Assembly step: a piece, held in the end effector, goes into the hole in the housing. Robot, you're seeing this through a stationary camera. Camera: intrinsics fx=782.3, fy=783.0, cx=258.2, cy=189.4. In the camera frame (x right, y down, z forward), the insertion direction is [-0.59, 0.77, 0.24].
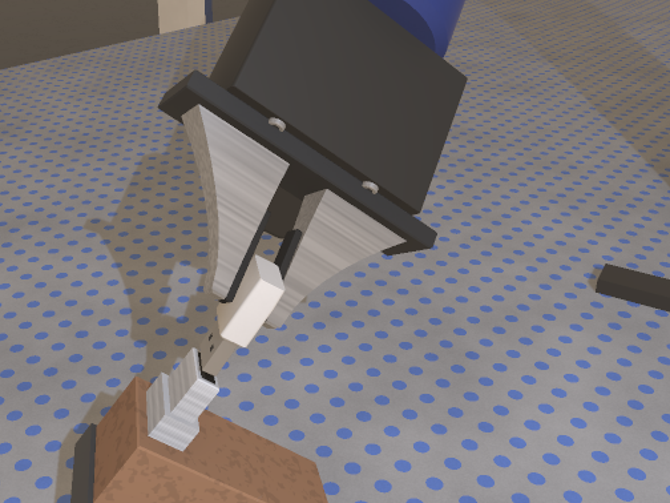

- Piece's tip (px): (207,360)
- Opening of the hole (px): (206,367)
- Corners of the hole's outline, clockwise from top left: (197,351), (211,358), (215,384), (201,377)
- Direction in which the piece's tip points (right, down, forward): [-0.54, 0.80, 0.27]
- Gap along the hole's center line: 2.3 mm
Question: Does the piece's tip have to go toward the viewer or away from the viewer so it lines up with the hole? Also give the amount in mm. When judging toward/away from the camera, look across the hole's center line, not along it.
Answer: Away, 1.1 mm
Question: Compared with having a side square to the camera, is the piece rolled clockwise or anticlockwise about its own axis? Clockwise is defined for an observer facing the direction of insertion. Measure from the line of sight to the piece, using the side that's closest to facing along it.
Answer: Anticlockwise
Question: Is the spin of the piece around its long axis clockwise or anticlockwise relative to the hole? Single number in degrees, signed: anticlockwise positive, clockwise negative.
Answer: -1.9
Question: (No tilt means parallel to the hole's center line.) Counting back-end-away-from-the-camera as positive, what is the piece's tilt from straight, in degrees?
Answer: -2.4 degrees
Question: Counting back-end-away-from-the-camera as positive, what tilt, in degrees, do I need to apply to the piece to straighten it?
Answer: 2.4 degrees
